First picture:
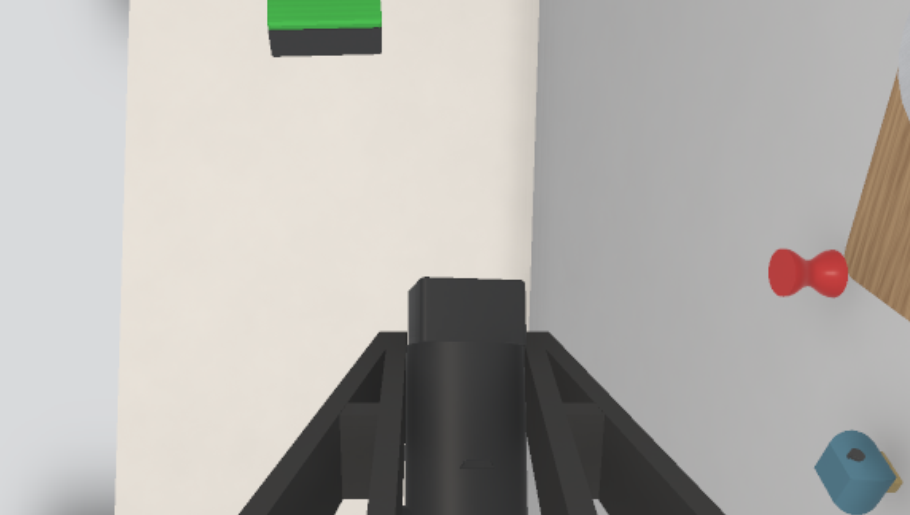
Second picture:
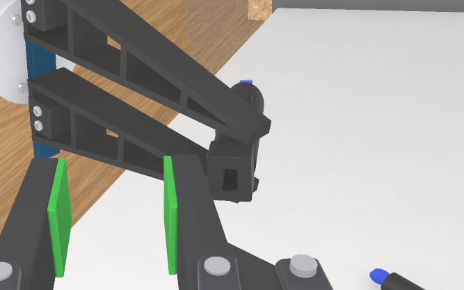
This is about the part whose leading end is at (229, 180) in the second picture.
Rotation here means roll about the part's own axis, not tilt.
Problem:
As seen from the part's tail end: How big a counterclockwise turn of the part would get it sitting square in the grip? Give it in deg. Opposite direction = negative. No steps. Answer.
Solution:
10

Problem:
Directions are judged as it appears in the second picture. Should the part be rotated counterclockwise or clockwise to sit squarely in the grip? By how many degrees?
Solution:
clockwise, 10°

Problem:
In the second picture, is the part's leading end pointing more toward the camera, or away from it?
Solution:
toward
